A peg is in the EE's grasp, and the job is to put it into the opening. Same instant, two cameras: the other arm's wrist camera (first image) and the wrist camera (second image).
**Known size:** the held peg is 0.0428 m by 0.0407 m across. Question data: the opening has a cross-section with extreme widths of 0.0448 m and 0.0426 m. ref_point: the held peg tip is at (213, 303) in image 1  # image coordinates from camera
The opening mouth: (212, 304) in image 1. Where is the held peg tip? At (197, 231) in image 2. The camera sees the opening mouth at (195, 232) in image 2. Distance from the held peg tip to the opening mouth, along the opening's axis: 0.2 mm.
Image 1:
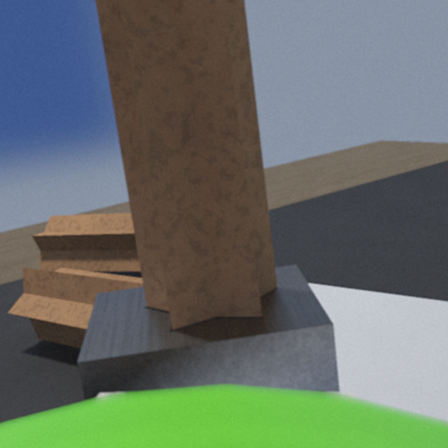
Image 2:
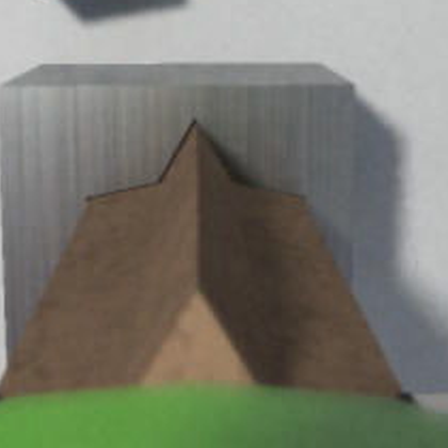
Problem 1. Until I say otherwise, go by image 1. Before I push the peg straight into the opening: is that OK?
Yes. It's lined up and straight, so slide it straight in.
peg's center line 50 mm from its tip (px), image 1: (191, 145)
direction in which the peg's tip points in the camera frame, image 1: [0.13, 0.95, 0.28]
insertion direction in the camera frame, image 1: [0.13, 0.95, 0.28]
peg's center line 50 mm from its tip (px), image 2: (197, 295)
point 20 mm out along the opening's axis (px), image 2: (195, 255)
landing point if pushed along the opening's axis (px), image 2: (197, 231)
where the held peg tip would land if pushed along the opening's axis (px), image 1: (213, 304)
